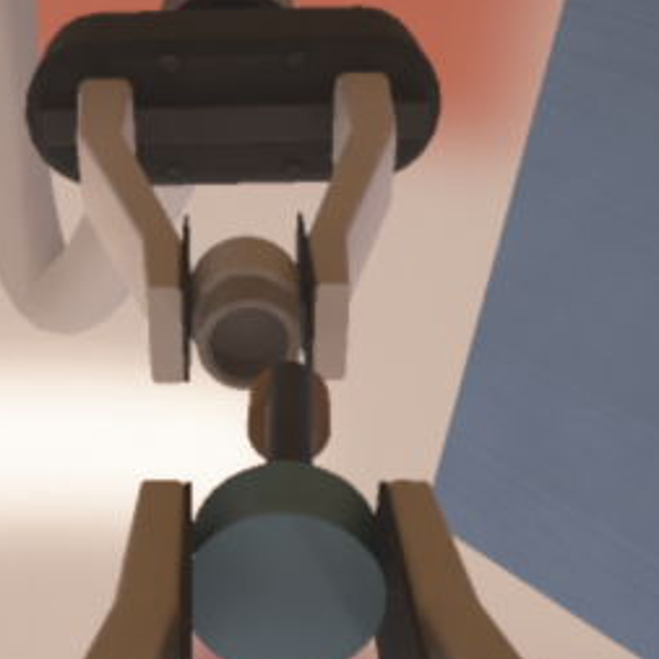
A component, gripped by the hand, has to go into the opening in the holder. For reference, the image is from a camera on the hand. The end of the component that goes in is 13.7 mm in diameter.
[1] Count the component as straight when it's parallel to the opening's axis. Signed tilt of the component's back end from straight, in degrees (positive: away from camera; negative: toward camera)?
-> -4°

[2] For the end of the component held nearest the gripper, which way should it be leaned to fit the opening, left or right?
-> right

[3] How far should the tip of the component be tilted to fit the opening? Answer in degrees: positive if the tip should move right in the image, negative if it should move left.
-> -4°

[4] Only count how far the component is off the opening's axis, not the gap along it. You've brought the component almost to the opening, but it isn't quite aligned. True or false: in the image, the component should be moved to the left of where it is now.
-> True

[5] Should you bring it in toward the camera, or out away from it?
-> In toward the camera

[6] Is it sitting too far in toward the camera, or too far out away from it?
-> Too far out away from it

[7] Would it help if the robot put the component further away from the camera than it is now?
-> No
